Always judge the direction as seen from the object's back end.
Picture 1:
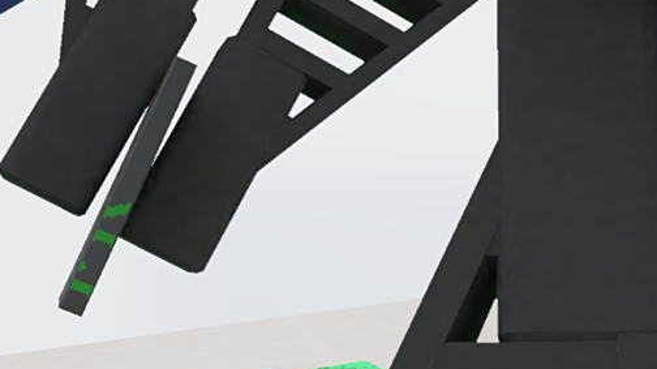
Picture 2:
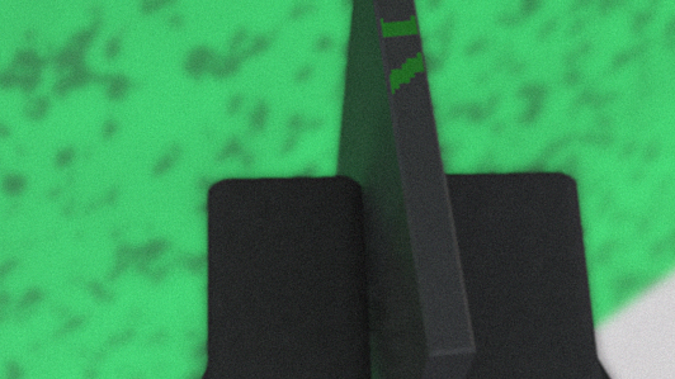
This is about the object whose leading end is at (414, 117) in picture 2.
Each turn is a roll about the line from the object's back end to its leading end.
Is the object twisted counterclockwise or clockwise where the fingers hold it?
clockwise
